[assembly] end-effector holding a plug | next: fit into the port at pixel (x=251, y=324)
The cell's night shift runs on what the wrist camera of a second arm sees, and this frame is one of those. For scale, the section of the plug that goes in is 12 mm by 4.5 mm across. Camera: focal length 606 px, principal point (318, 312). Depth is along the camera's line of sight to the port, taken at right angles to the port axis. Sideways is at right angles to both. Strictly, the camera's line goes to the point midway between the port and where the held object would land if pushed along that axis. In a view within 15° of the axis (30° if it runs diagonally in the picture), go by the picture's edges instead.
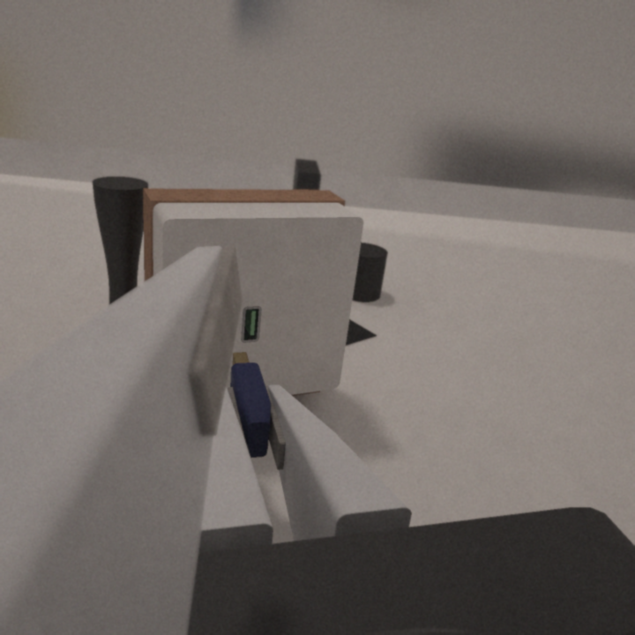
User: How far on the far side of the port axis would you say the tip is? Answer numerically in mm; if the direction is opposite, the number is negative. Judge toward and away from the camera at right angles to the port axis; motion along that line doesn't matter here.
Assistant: 0.3

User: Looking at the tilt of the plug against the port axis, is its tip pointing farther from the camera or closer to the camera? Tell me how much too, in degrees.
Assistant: Farther, 5 deg

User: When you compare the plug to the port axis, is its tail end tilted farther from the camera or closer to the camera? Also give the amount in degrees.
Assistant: Closer, 5 deg

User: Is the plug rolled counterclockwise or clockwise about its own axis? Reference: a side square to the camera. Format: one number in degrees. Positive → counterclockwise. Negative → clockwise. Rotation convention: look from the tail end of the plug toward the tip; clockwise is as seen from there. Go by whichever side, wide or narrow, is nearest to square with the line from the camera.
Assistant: -15

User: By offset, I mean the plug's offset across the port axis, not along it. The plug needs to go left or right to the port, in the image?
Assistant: Right

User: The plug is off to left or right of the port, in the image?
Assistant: Left
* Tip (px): (238, 367)
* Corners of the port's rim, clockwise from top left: (245, 309), (259, 308), (256, 339), (243, 340)
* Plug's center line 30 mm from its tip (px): (252, 420)
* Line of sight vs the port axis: 32 deg
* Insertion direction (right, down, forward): [-0.39, -0.43, 0.81]
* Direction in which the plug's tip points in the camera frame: [-0.25, -0.43, 0.87]
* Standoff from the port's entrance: 18.3 mm
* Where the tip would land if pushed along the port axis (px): (224, 341)
